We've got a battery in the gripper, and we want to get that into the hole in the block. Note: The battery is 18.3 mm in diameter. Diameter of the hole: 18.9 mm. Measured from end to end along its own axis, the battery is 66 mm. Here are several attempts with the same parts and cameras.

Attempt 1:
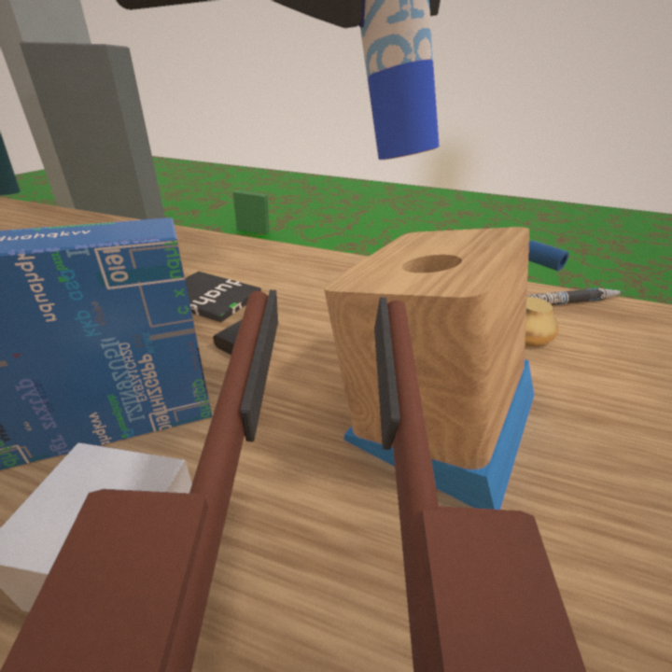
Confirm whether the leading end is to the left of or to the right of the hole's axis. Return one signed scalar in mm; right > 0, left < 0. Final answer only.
-4
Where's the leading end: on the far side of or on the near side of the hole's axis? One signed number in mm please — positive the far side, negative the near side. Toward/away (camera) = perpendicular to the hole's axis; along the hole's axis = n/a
6
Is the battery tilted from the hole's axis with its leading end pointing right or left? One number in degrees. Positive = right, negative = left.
1.0
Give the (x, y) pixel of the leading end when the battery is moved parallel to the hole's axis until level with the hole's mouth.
(417, 259)

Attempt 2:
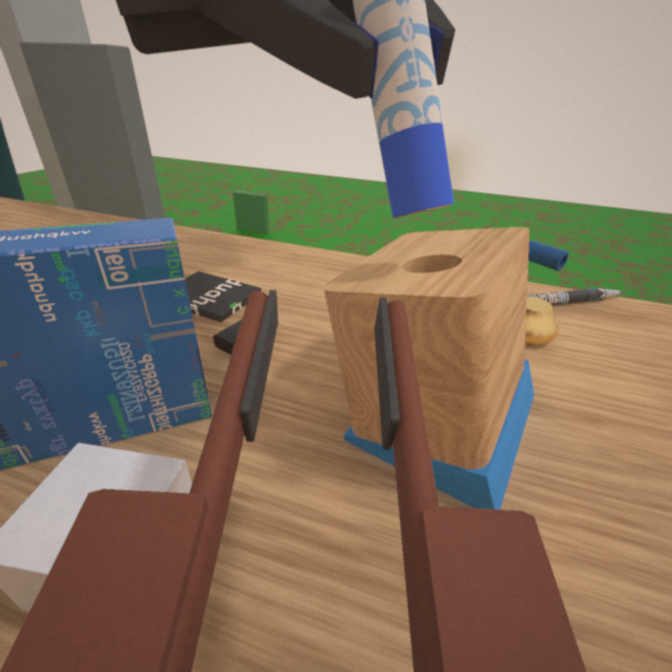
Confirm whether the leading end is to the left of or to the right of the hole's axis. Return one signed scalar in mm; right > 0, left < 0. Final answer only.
-1
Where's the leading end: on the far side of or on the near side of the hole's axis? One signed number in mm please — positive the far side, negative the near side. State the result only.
-2
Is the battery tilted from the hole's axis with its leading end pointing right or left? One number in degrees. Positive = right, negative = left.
5.0
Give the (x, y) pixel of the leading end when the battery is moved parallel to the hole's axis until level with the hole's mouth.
(427, 265)

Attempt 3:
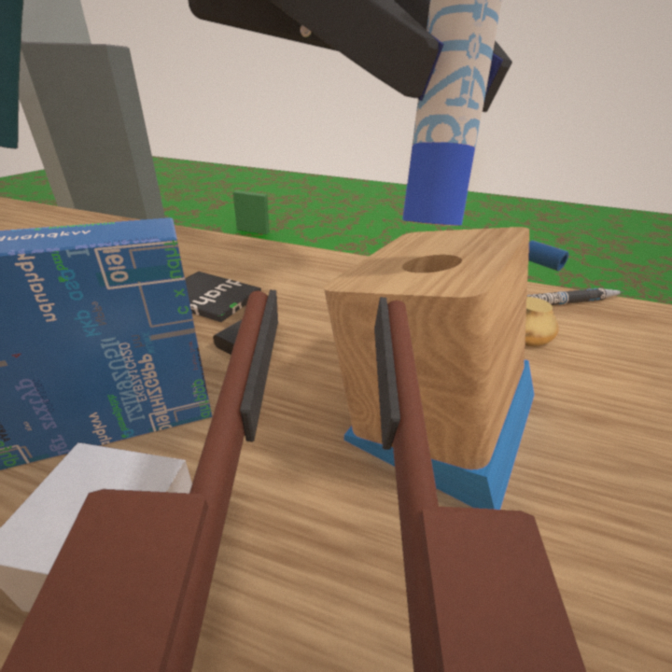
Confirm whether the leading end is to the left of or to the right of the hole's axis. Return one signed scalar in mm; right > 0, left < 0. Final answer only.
1
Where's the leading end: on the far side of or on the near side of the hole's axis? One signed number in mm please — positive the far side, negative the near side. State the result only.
3
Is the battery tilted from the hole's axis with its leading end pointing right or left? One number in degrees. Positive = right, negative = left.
-12.9
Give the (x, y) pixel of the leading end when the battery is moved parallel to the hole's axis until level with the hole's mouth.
(434, 260)
